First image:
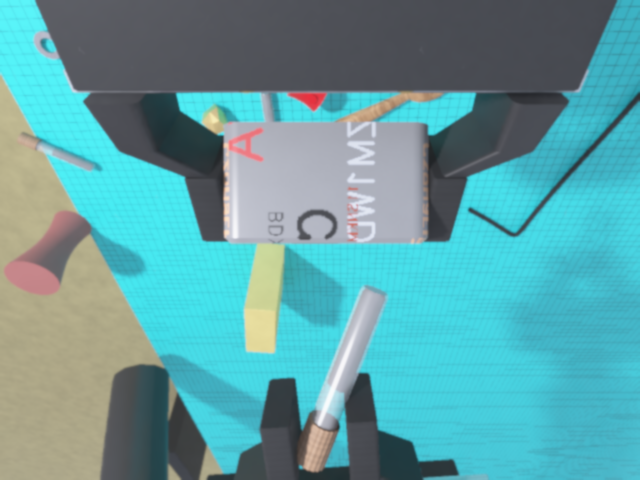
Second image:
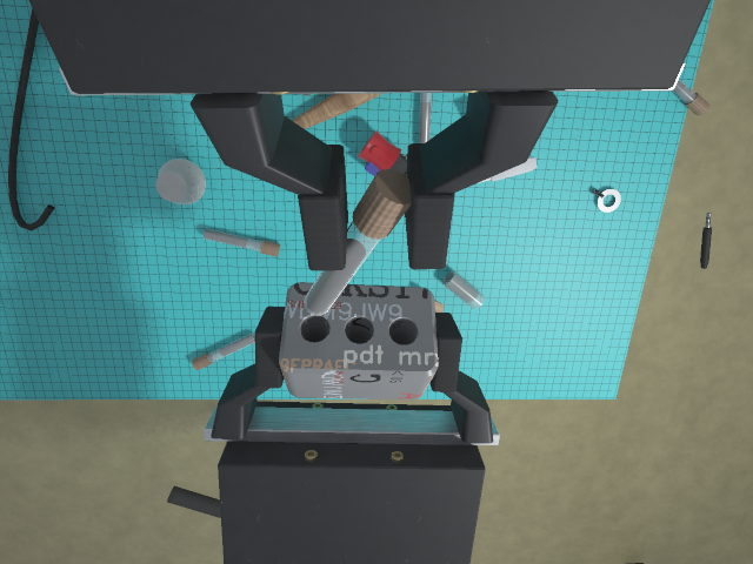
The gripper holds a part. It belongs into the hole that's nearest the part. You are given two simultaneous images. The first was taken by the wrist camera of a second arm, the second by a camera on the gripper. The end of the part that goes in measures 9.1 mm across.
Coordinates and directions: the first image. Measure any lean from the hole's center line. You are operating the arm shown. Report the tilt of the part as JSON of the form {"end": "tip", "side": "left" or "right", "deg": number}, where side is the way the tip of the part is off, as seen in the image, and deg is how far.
{"end": "tip", "side": "right", "deg": 21}
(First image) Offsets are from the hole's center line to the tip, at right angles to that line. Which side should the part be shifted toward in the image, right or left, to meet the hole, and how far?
Right, 1.1 mm
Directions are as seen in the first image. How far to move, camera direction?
1.6 mm toward the camera.
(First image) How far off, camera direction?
1.6 mm too far from the camera.
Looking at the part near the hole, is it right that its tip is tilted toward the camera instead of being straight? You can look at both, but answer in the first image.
Yes
